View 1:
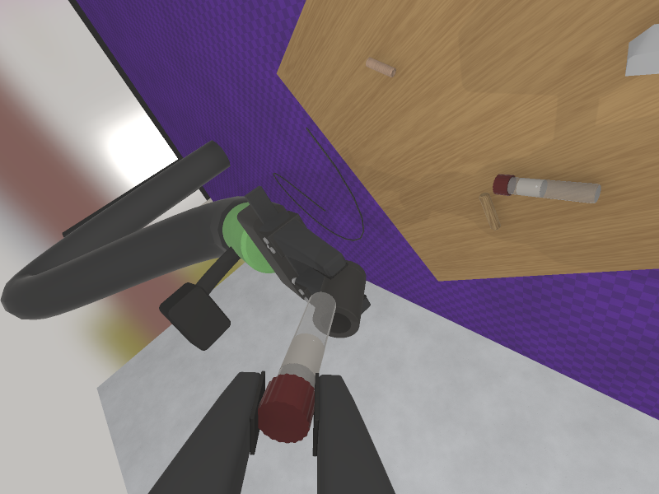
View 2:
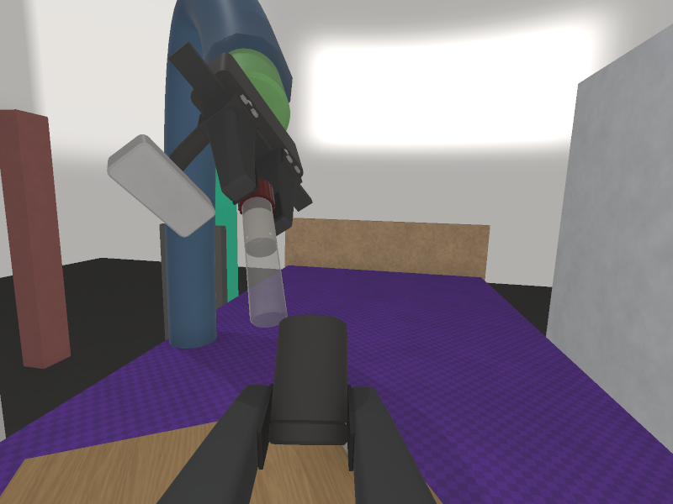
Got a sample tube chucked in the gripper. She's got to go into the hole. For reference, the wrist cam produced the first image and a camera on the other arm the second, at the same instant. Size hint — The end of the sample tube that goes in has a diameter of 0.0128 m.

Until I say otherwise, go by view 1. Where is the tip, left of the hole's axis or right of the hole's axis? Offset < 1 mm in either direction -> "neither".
left
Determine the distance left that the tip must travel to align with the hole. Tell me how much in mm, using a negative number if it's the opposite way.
-8
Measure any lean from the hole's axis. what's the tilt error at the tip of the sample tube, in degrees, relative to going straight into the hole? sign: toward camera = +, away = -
-15°
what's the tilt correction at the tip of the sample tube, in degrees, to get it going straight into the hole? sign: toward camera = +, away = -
+15°
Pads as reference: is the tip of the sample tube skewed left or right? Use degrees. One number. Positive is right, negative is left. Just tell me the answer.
11
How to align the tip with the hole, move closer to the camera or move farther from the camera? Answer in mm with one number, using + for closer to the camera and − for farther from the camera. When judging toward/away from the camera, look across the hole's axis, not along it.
-13
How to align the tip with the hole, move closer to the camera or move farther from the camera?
farther
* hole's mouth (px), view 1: x=335, y=323
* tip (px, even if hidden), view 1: x=322, y=303
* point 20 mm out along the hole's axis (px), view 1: x=327, y=358
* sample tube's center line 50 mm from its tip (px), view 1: x=295, y=384
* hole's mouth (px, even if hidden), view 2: x=313, y=324
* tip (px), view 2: x=269, y=320
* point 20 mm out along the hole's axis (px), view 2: x=315, y=271
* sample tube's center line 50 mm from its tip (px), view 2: x=257, y=214
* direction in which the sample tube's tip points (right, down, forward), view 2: [0.21, 0.79, -0.58]
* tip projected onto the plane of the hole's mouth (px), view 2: x=268, y=324
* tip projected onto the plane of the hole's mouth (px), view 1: x=323, y=300
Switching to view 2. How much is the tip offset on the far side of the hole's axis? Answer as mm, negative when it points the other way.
3
